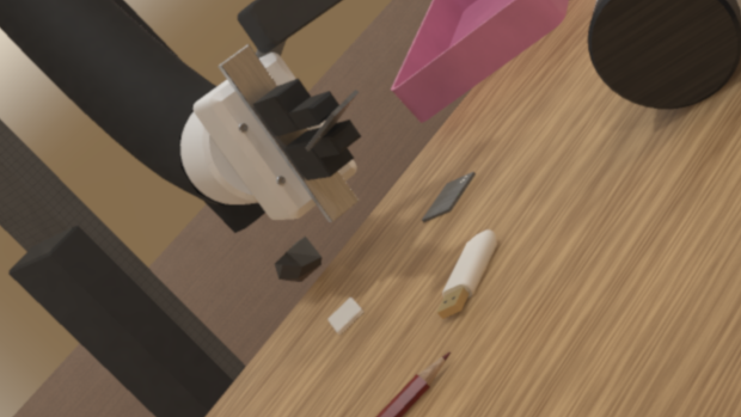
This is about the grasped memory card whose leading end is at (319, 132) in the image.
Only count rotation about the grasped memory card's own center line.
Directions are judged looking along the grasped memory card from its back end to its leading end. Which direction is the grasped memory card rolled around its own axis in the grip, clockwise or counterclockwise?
Clockwise
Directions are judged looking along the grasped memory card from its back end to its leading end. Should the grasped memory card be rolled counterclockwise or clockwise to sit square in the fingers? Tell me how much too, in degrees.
Counterclockwise, 19°
